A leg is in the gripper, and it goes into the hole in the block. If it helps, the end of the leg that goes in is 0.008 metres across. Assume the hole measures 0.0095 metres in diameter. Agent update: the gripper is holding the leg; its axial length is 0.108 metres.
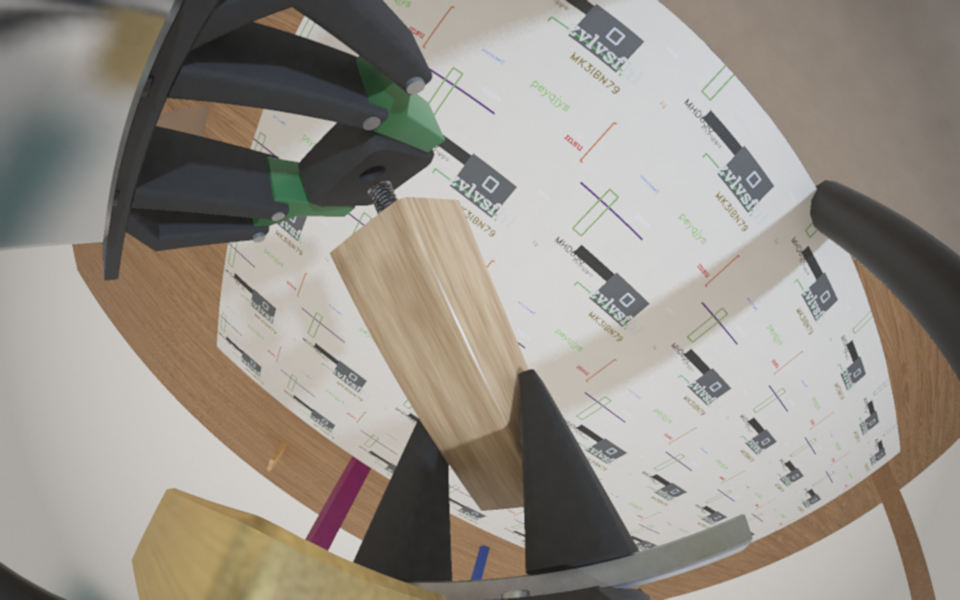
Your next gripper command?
It's lined up and straight, so push it straight in.
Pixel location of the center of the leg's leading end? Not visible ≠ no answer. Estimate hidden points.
[378, 186]
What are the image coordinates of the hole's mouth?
[372, 173]
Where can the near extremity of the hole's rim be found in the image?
[369, 168]
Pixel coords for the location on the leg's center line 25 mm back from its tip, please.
[410, 256]
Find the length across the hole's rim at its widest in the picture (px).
30
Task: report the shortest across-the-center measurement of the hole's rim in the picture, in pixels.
12
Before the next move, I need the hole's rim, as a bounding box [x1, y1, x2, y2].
[358, 165, 385, 181]
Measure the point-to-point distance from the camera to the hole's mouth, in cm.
11.9 cm
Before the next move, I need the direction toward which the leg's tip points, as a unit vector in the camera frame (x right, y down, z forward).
[-0.43, -0.90, -0.04]
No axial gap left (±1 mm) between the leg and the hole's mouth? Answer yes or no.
no
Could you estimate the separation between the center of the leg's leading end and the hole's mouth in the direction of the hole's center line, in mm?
5.3
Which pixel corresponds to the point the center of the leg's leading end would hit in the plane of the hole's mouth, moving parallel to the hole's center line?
[373, 173]
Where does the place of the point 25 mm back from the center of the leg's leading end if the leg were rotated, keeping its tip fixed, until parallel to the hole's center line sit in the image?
[409, 257]
